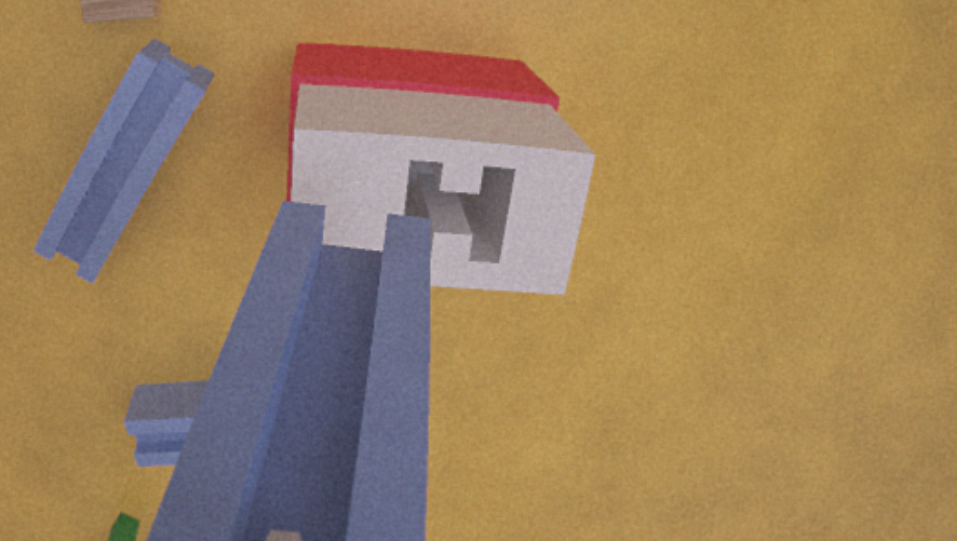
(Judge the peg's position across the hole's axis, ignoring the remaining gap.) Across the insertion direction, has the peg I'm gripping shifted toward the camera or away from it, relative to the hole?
It has shifted toward the camera.
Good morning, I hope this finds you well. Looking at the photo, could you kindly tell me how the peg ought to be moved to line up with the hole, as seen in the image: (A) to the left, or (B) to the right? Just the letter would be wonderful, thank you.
B
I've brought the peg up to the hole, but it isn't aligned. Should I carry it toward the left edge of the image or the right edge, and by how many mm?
The right edge, 33 mm
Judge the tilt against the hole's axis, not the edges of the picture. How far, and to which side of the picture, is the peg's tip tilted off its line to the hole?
6° to the right
